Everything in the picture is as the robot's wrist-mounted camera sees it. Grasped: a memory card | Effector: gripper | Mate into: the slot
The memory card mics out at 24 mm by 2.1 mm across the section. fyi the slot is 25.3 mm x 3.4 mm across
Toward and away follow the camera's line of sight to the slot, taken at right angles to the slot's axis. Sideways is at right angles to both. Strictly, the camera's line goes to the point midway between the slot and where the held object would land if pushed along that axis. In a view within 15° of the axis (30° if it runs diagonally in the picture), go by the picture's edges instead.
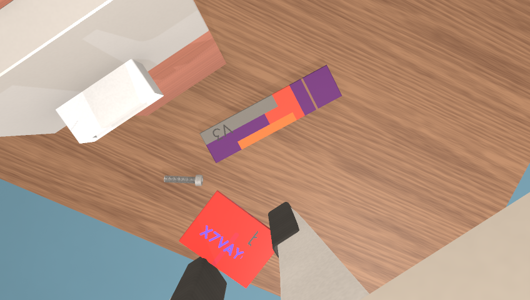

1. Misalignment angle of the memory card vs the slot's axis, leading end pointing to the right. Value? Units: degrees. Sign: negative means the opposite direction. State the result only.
-19

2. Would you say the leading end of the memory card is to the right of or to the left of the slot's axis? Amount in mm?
2.1 mm right

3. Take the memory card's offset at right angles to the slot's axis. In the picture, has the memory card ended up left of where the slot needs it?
No

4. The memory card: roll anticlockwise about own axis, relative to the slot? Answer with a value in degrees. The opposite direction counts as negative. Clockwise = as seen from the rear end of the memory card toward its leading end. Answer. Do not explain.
-1
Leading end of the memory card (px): x=197, y=215
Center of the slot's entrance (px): x=123, y=118
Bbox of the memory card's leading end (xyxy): [178, 189, 217, 241]
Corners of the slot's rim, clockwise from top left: x=92, y=137, x=150, y=99, x=153, y=99, x=97, y=137
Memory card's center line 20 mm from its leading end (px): x=240, y=245
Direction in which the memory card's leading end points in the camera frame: [-0.79, -0.60, -0.09]
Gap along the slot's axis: 44.9 mm
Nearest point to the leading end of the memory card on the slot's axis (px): x=193, y=218
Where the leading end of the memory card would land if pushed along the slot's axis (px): x=128, y=115
